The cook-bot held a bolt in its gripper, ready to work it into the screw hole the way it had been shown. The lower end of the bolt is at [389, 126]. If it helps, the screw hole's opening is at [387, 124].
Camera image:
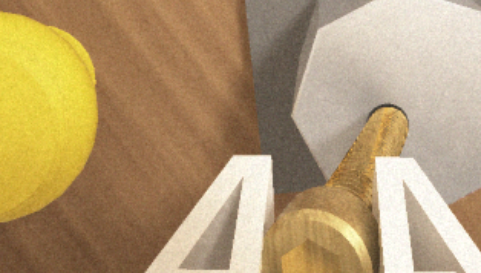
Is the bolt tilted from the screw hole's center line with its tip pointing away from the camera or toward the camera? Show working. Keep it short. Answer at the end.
Tip at [389, 126]
30 mm back along its center line: [348, 205]
If it were straight, that would be at [420, 258]
The difference has a component of 60.8 px toward the camera
At about 9.85 px/mm, that's 60.8 / 9.85 = 6.2 mm
Its tail end leans asin(6.2 / 30) = 12° that way, so its tip points away from the camera
Answer: Away
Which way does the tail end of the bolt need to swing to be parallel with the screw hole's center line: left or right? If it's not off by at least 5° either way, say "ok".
Right
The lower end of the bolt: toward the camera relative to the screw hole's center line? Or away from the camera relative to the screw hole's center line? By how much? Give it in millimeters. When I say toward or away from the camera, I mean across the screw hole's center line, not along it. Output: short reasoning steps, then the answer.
Tip at [389, 126], screw hole at [387, 124]
Gap along the axis ≈ 2.0 mm
Pushed straight in, it lands at [387, 121]
Its miss has a component of 3.6 px toward the camera
Scale that way ≈ 6.51 px/mm
Offset = 3.6 / 6.51 = 0.6 mm
Answer: Toward, 0.6 mm
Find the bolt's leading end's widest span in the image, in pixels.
41 px
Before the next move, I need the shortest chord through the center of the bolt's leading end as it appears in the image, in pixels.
38 px
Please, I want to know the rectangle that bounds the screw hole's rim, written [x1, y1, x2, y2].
[365, 103, 409, 146]
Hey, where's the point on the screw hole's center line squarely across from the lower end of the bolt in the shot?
[388, 130]
